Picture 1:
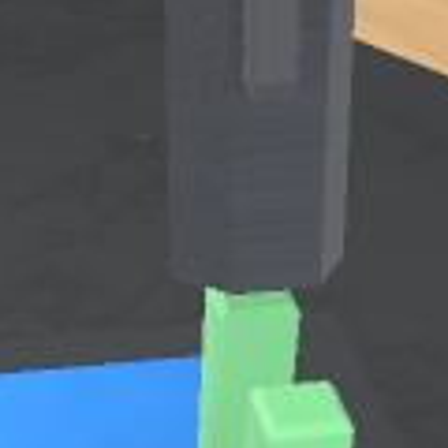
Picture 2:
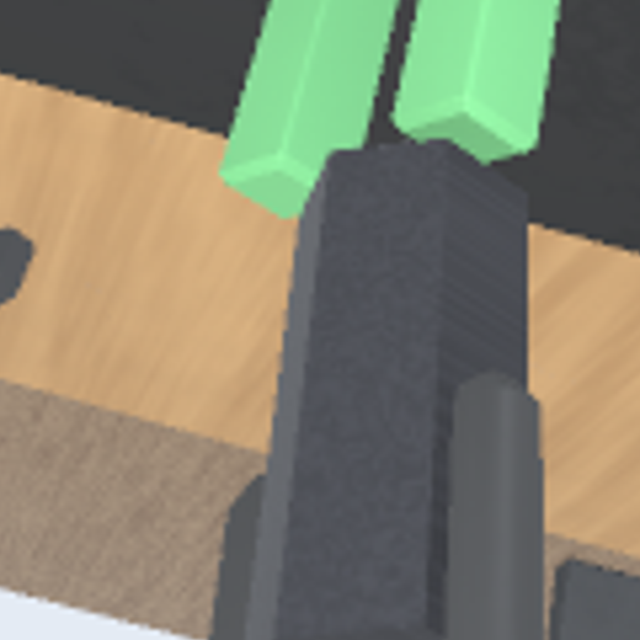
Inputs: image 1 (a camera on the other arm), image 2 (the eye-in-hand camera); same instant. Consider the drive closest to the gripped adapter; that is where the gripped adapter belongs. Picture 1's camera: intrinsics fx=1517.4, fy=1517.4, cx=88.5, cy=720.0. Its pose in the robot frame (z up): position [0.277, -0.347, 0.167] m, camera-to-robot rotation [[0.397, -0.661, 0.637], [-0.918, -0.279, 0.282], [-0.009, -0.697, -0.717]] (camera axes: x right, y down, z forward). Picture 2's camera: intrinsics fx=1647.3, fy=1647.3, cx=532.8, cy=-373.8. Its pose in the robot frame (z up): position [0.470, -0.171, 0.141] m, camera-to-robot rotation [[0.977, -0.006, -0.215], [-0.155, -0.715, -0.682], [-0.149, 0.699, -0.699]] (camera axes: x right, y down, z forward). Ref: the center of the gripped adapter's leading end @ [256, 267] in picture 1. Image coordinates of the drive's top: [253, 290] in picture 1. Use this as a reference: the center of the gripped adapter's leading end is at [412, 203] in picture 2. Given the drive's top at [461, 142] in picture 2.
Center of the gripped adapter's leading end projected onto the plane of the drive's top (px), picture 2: [424, 147]
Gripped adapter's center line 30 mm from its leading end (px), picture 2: [387, 573]
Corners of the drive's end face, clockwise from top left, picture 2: [398, 130], [464, 110], [525, 153], [459, 171]
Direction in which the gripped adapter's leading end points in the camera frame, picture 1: [0.05, 0.83, 0.56]

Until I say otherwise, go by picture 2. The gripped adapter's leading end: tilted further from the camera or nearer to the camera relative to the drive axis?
Further

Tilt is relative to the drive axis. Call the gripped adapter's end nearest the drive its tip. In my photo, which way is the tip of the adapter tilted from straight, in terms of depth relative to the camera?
Away from the camera
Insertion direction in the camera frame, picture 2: [0.15, -0.70, 0.70]
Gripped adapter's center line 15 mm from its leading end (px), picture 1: [258, 129]
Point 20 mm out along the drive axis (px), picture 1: [265, 125]
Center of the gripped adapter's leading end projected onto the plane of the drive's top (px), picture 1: [253, 308]
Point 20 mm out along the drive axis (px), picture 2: [416, 375]
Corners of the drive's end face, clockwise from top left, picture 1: [213, 276], [278, 271], [293, 305], [227, 311]

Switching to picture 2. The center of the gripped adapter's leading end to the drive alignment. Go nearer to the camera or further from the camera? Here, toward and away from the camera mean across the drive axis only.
Nearer

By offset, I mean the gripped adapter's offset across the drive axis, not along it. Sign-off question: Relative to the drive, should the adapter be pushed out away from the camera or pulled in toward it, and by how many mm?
In toward the camera, 2.4 mm

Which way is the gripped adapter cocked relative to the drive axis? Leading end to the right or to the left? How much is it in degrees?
Left, 7°
